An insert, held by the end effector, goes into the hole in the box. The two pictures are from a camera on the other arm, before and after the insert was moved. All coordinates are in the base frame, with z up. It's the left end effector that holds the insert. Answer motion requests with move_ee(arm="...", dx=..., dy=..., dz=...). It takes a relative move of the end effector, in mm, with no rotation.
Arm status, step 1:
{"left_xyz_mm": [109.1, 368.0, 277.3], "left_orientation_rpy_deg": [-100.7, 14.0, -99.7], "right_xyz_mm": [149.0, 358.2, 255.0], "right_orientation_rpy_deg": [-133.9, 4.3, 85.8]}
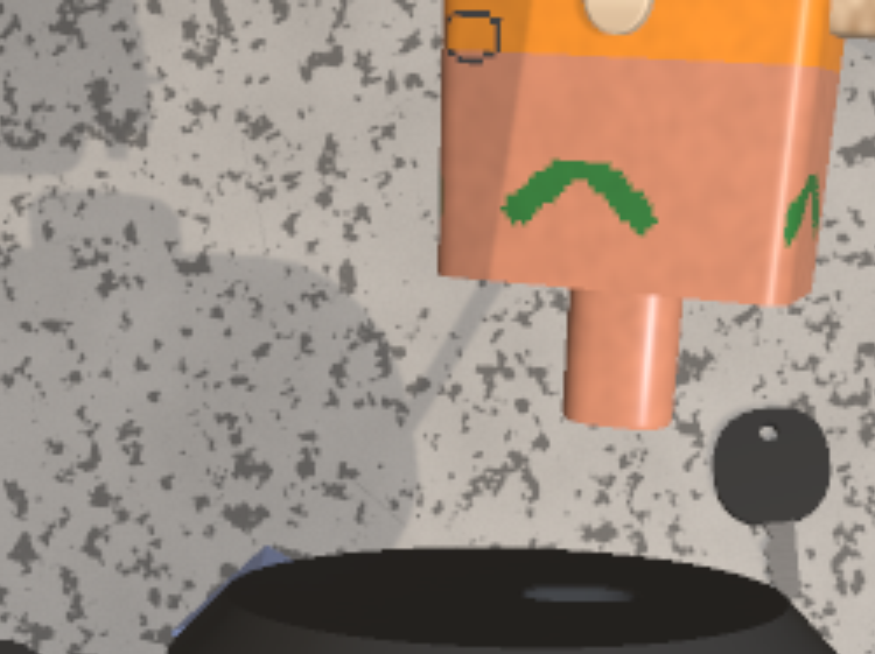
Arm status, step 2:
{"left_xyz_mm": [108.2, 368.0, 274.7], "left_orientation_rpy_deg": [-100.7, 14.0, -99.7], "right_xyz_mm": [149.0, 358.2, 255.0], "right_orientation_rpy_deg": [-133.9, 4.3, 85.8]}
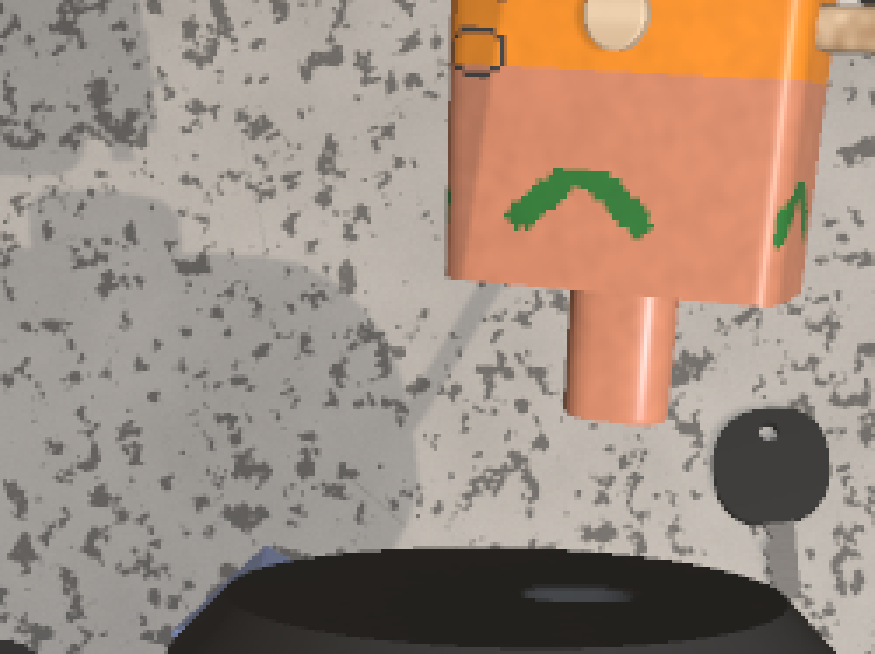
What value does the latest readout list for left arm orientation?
[-100.7, 14.0, -99.7]
